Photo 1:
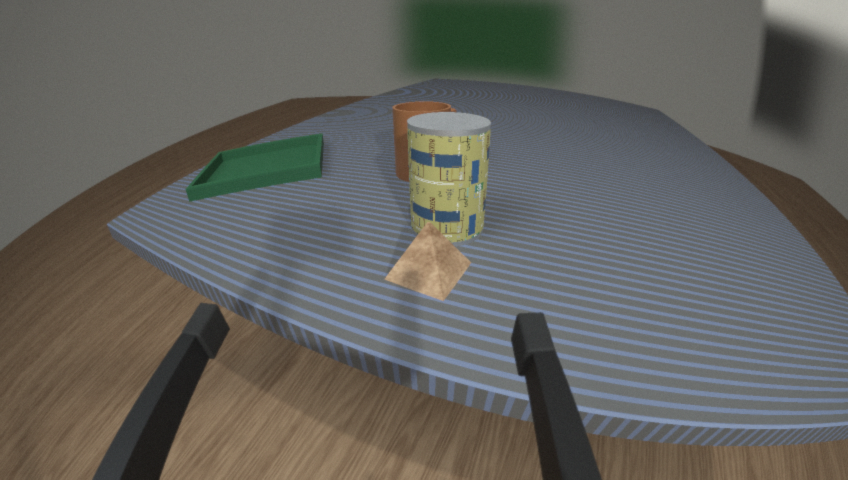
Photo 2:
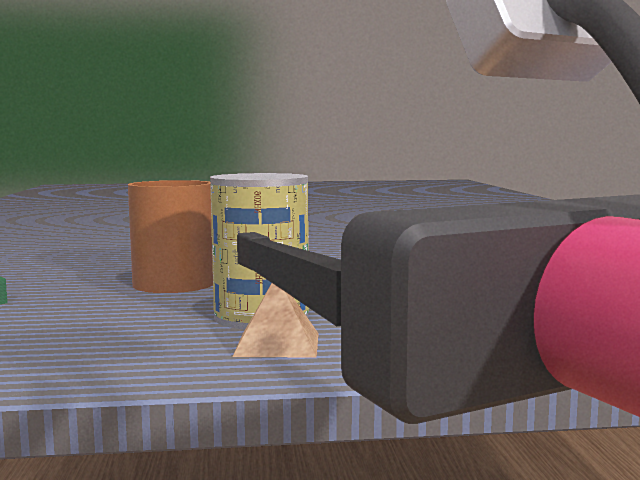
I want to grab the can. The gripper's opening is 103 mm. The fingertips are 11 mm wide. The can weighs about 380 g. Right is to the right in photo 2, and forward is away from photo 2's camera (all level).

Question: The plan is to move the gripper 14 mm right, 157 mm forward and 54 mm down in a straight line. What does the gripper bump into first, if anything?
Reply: Nothing
